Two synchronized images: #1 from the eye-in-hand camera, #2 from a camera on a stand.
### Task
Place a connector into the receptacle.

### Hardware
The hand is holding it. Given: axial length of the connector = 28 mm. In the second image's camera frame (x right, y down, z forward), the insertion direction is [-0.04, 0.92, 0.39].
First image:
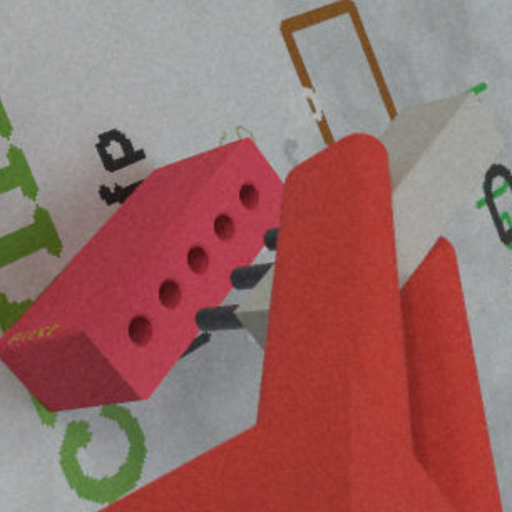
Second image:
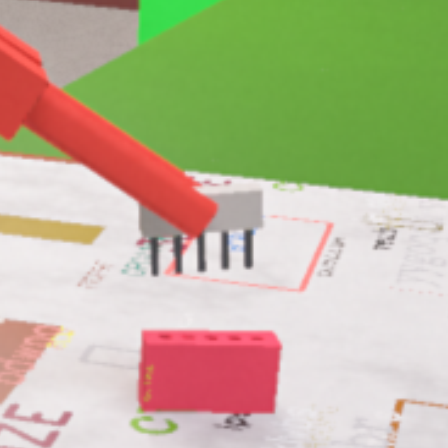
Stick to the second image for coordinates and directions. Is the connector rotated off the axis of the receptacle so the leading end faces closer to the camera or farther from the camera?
Farther
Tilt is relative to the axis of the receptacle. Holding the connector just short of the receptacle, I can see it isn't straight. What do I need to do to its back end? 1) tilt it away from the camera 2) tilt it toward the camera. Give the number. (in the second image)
1
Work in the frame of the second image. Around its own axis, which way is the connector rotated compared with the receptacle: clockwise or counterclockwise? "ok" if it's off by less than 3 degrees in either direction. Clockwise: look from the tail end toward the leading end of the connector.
ok
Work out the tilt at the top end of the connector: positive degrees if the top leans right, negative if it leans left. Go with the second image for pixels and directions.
-6°
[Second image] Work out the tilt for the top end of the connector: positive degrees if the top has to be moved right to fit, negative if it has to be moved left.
+6°
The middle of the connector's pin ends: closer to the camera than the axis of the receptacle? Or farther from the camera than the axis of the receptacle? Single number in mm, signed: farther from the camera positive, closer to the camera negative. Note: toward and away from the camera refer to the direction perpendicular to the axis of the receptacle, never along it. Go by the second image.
2
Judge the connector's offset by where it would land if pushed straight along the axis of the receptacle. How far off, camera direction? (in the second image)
2 mm too far from the camera.
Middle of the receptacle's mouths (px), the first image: x=200, y=259
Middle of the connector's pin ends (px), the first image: x=272, y=239
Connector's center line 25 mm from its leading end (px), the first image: x=397, y=220
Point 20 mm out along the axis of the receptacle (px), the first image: x=287, y=237
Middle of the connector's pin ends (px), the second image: x=201, y=271
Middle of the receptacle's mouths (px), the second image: x=211, y=337
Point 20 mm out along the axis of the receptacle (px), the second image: x=216, y=281
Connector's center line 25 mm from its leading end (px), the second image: x=200, y=200
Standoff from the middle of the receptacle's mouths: 23 mm
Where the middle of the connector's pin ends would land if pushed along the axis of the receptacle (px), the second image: x=196, y=334
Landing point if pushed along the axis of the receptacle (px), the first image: x=172, y=265
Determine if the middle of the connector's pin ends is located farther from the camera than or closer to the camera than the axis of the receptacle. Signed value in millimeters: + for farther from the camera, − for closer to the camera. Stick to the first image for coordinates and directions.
-6
